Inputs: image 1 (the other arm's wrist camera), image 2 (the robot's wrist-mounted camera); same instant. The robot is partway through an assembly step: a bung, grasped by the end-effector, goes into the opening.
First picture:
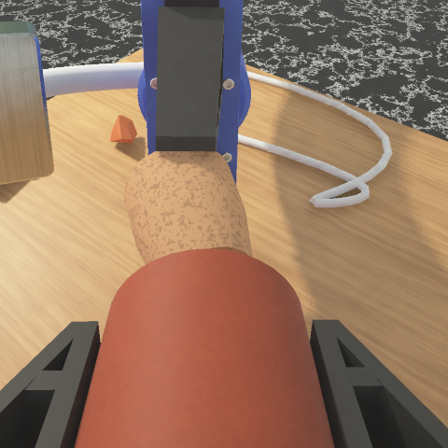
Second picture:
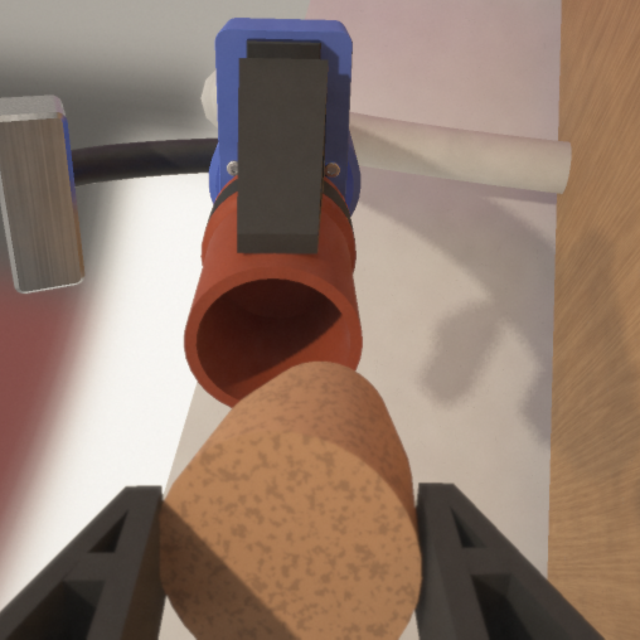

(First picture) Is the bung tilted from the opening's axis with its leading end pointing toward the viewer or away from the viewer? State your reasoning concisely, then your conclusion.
Leading end at (208, 281)
30 mm back along its center line: (183, 201)
If it were straight, that would be at (209, 212)
The difference has a component of 14.7 px toward the viewer
At about 2.71 px/mm, that's 14.7 / 2.71 = 5.4 mm
Its tail end leans asin(5.4 / 30) = 10° that way, so its leading end points away from the viewer
Answer: Away
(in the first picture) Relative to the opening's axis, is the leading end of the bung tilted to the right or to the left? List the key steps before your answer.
Leading end at (208, 281)
30 mm back along its center line: (183, 201)
If it were straight, that would be at (209, 212)
The difference has a component of 25.6 px to the left
At about 3.22 px/mm, that's 25.6 / 3.22 = 8.0 mm
Its tail end leans asin(8.0 / 30) = 15° that way, so its leading end points to the right
Answer: Right
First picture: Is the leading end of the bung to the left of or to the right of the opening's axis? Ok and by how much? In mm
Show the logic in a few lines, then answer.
Leading end at (208, 281), opening at (206, 327)
Gap along the axis ≈ 24.0 mm
Pushed straight in, it lands at (208, 363)
Its miss has a component of 2.5 px to the right
Scale that way ≈ 4.88 px/mm
Offset = 2.5 / 4.88 = 0.5 mm
Answer: 0.5 mm right
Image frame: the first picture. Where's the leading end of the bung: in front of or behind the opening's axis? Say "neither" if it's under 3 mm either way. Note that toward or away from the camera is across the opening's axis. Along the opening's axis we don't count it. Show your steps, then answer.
The first picture: leading end at (208, 281), opening at (206, 327)
The second picture: leading end at (323, 426), opening at (273, 345)
Let g be the gap along the axis, d the offset away from the first picture's camera, and s the offset to the right in the first picture
s ≈ 0.5 mm
In the first picture it looks 10.9 mm out along the axis: 0.74 g - 0.68 d = 10.9
In the second picture it looks 10.0 mm across the axis (right is positive): 1.0 d + 0.05 s = 10.0
Solving: g = 23.9 mm, d = 10.0 mm
Answer: Behind
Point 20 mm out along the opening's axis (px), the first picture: (206, 260)
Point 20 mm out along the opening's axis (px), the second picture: (269, 409)
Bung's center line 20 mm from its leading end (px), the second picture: (305, 487)
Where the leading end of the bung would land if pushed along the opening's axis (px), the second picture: (319, 347)
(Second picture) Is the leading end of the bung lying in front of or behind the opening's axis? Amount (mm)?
0.6 mm behind
